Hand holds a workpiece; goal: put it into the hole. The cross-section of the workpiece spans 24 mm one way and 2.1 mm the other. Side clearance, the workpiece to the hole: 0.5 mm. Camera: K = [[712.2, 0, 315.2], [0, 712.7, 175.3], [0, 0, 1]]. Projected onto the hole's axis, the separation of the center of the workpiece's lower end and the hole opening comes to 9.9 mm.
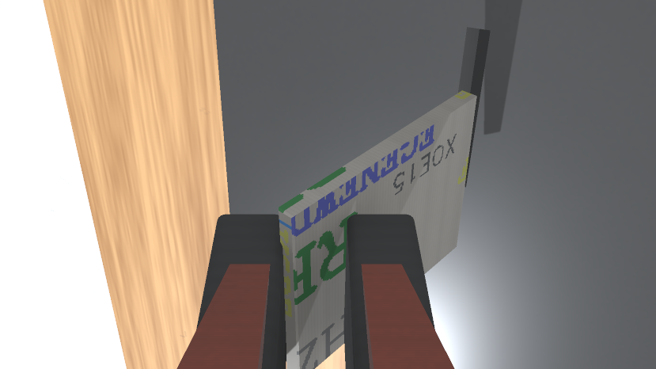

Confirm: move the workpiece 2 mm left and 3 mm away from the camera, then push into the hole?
No. That move goes the wrong way. Swing the workpiece's back end 21° right and 6° towards the camera, pivoting on its leading end. Move the workpiece 2 mm left and 3 mm towards the camera. Then guide it straight in.
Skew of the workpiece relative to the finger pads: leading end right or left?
right
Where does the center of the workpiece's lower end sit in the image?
[460, 173]
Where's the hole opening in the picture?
[466, 112]
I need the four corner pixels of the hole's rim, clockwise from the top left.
[466, 26], [490, 30], [466, 187], [445, 182]
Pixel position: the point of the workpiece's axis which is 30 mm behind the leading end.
[302, 292]
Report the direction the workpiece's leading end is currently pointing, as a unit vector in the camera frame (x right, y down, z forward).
[0.68, -0.43, 0.59]
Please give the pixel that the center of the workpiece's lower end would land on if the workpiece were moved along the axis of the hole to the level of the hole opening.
[474, 136]
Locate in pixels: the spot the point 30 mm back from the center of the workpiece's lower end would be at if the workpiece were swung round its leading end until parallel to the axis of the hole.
[397, 331]
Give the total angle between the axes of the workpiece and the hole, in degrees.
22°
